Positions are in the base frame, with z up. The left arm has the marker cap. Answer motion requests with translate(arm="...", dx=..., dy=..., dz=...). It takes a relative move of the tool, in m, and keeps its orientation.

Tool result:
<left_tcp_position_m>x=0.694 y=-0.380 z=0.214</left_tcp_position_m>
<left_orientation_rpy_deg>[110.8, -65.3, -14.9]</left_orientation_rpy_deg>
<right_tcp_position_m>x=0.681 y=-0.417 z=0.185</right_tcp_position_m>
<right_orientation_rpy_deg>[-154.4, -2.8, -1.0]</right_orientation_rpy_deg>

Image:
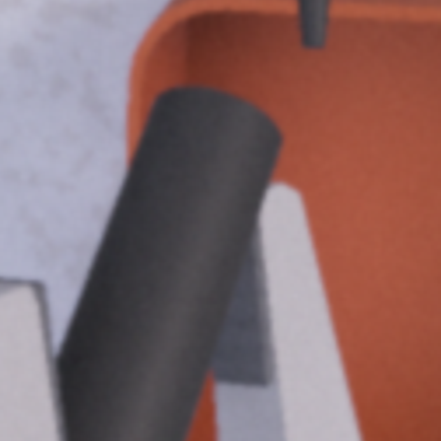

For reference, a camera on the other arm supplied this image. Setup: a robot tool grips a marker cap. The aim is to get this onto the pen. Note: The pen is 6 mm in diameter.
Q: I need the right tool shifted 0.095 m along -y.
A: translate(arm="right", dx=0.000, dy=-0.095, dz=0.000)
